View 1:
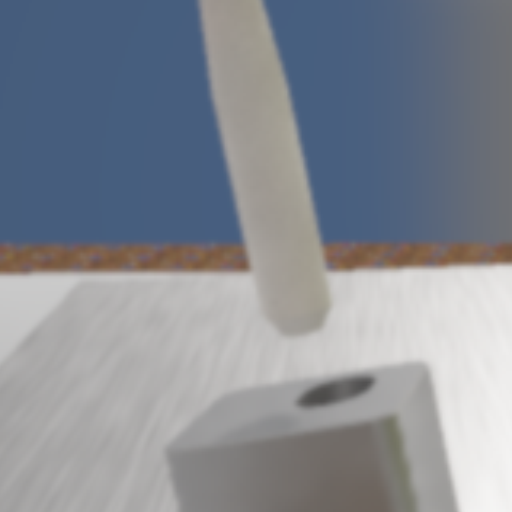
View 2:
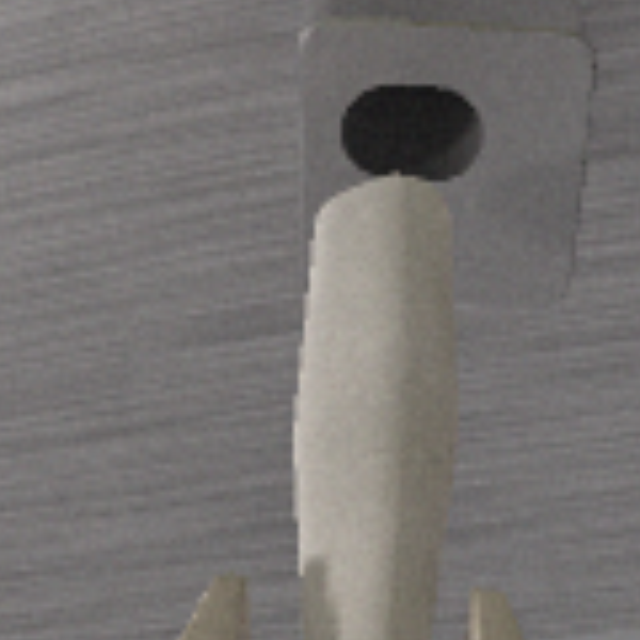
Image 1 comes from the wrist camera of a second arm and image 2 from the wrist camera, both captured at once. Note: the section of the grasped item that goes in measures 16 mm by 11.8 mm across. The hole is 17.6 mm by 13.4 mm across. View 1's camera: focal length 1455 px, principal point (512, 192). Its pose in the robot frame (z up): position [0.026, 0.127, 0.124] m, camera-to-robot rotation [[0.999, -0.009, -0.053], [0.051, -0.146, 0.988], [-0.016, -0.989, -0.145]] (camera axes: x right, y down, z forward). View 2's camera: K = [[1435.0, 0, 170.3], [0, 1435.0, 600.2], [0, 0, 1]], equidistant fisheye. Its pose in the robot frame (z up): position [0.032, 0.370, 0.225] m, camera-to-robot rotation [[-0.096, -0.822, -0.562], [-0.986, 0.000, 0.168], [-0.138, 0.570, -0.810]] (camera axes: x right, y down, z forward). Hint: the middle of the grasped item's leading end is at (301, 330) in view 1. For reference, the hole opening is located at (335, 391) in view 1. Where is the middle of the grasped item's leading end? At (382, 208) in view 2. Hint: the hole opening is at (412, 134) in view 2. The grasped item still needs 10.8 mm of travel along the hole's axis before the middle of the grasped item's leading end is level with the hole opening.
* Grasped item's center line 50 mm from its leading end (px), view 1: (240, 48)
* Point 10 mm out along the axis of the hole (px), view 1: (323, 335)
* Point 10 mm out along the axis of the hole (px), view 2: (412, 171)
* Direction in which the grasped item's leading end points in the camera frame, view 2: [0.13, -0.71, 0.70]
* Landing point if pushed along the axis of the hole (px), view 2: (383, 166)
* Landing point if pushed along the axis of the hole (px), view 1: (314, 390)

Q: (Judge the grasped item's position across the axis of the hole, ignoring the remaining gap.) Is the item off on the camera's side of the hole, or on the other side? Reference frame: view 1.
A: the other side

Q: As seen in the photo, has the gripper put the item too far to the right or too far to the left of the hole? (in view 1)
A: It has put it too far to the left.

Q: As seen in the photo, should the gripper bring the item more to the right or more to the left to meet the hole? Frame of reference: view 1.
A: It should bring it more to the right.

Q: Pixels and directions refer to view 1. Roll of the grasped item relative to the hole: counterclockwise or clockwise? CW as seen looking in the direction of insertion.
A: Counterclockwise

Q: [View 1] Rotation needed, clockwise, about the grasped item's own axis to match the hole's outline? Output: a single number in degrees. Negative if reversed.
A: 27.6

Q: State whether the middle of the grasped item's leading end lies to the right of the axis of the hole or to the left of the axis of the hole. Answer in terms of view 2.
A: Left

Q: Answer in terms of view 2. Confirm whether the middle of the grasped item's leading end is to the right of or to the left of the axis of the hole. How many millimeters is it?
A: Left, 3.6 mm
